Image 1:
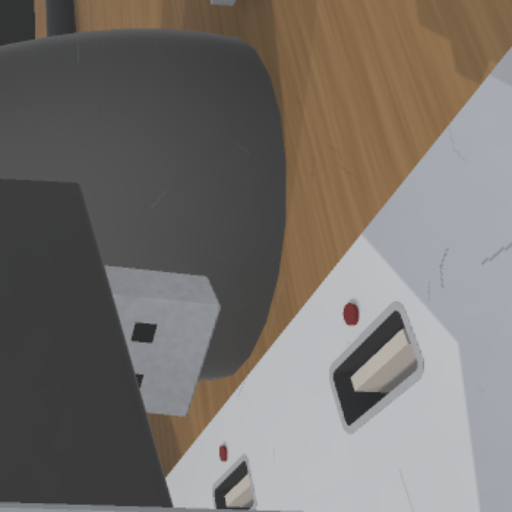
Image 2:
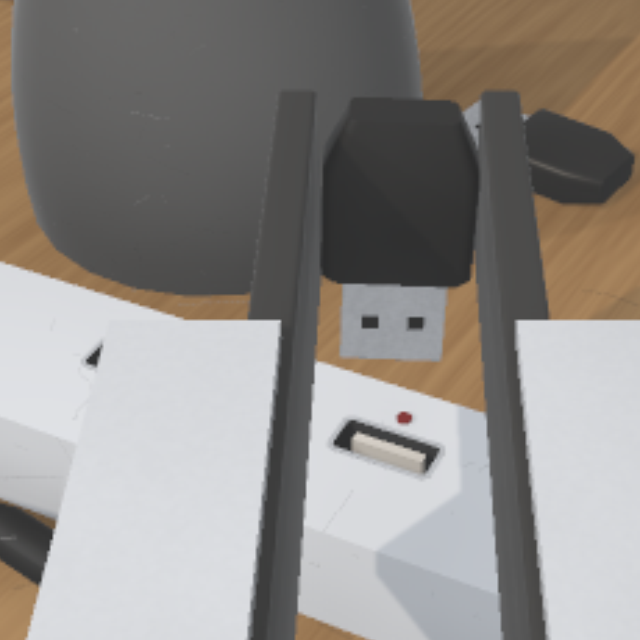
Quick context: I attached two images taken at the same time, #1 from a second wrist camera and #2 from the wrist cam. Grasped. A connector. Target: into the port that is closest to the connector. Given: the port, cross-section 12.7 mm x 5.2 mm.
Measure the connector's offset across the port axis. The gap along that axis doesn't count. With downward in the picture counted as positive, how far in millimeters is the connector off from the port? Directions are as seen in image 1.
-1 mm

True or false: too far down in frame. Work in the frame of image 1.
False

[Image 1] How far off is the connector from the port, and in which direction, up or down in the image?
1 mm up

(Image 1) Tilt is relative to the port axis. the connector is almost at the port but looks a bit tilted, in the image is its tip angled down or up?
its tip is angled down.

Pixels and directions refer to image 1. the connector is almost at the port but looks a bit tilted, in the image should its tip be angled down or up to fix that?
its tip should be angled up.

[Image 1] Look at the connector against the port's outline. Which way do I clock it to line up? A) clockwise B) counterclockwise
A

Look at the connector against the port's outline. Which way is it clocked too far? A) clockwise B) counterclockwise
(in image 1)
B

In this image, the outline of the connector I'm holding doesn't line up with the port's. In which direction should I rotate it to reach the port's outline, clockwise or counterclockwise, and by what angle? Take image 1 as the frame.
Clockwise, 24.7°.

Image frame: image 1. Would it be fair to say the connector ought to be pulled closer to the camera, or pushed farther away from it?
pulled

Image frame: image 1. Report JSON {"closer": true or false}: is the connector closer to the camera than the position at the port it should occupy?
{"closer": false}
